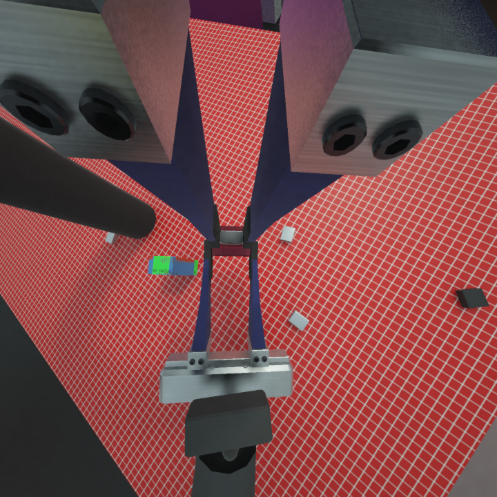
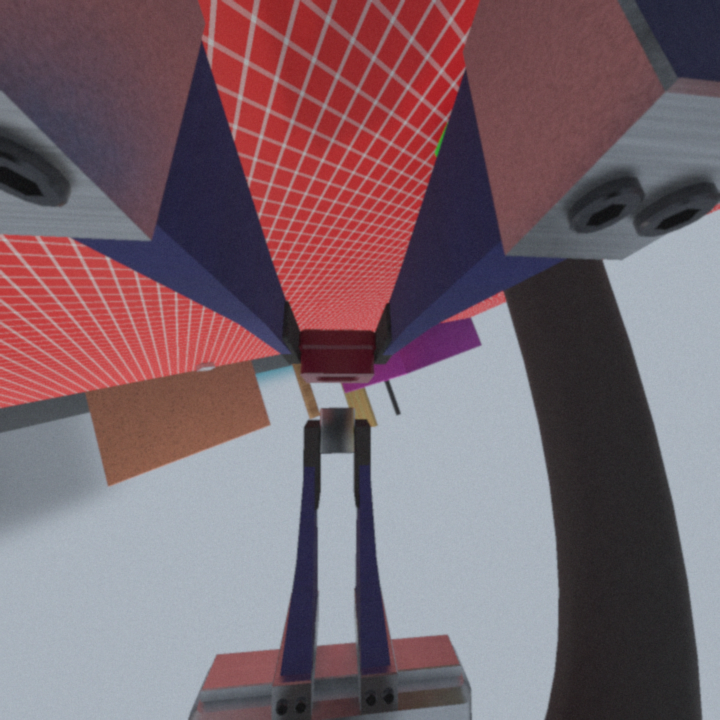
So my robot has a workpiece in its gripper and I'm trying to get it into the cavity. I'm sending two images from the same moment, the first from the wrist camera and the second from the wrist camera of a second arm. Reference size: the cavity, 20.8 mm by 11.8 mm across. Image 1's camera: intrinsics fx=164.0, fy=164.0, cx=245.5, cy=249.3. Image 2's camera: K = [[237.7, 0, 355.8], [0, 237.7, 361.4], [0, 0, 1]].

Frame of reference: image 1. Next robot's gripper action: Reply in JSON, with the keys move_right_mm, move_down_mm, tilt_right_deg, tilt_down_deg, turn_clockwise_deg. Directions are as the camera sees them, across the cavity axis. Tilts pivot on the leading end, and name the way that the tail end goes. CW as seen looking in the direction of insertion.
{"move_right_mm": 0.0, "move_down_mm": 0.0, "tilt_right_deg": 0, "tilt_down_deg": 0, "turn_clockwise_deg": 0}
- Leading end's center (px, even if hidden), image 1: x=231, y=239
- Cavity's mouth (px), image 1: x=231, y=240
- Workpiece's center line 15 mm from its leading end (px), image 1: x=231, y=238
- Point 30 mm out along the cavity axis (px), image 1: x=231, y=238
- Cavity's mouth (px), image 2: x=337, y=378
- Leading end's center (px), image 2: x=337, y=408
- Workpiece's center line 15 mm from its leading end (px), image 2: x=337, y=436
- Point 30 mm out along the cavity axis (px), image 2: x=337, y=434
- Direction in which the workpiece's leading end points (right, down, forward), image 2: [-0.01, -0.97, 0.25]
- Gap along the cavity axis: 16 mm
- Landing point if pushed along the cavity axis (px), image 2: x=337, y=378
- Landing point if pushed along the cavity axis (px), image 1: x=231, y=240
